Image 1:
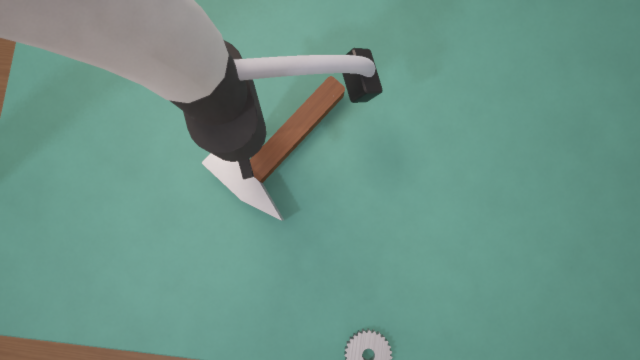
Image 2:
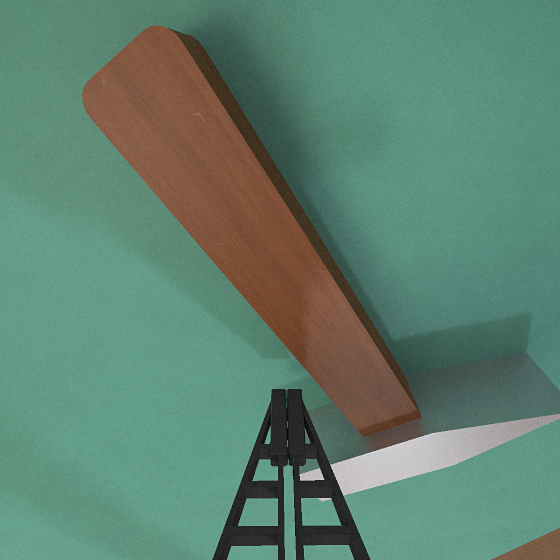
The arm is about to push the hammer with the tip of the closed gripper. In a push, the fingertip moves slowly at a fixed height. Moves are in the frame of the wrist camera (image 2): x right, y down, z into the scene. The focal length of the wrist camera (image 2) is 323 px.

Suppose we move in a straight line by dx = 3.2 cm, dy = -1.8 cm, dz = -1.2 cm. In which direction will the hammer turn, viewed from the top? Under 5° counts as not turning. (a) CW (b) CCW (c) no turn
a
